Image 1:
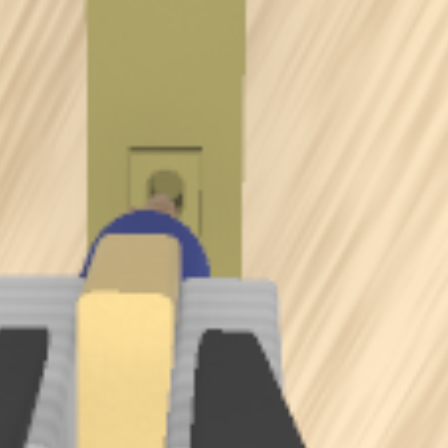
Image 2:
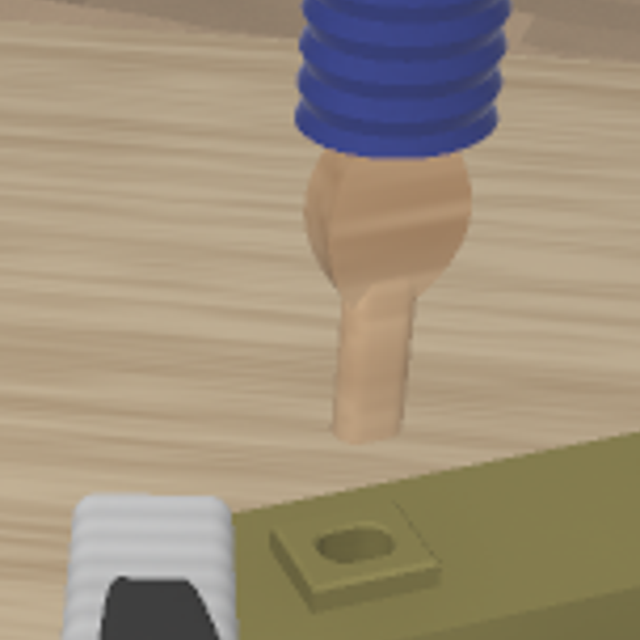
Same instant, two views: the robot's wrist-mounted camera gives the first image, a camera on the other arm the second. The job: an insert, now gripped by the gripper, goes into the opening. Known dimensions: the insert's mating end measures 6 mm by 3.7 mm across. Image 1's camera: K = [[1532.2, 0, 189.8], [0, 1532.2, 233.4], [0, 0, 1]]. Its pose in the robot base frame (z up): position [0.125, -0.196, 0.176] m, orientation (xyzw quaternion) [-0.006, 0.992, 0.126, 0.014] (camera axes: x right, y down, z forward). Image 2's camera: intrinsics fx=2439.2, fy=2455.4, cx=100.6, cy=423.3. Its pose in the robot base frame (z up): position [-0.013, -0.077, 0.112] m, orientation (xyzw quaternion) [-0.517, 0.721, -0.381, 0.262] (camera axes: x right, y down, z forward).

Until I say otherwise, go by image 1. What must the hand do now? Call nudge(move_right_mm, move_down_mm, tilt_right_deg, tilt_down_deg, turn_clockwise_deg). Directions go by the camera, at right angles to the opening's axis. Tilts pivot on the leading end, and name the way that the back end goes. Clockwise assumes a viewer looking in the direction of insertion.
nudge(0.0, 0.0, 0, 0, 0)
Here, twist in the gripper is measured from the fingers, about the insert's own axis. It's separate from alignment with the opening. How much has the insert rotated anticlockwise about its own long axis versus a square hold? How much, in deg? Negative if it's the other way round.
0
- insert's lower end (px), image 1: (160,217)
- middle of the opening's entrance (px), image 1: (164,196)
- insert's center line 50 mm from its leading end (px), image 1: (133,353)
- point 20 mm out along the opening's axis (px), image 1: (156,235)
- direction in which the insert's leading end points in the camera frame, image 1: [0.03, -0.25, 0.97]
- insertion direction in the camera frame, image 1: [0.03, -0.25, 0.97]
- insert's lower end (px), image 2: (366,429)
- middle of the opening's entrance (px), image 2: (355,542)
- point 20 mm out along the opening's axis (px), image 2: (374,341)
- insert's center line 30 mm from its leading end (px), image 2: (398,97)
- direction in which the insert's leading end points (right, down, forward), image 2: [-0.02, 0.82, 0.57]
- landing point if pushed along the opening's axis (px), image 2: (355,542)
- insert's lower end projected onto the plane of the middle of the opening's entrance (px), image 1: (164,196)
